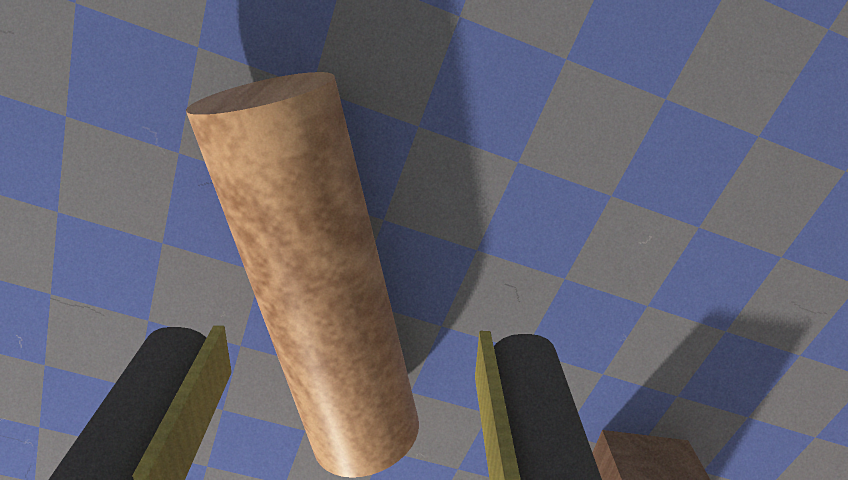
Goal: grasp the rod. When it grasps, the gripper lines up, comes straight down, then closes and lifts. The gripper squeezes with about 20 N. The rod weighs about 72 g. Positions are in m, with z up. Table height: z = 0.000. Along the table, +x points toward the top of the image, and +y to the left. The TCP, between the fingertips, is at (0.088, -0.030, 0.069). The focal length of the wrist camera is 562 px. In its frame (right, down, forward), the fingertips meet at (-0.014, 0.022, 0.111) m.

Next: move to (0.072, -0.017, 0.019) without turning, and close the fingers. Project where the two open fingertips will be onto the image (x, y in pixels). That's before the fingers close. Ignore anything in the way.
(242, 285) and (411, 289)

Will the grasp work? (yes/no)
yes

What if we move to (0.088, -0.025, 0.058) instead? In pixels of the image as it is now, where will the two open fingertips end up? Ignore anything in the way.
(220, 318) and (449, 323)

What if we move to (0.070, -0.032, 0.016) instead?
(296, 285) and (462, 289)

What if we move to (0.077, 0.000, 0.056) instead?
(117, 351) and (335, 355)
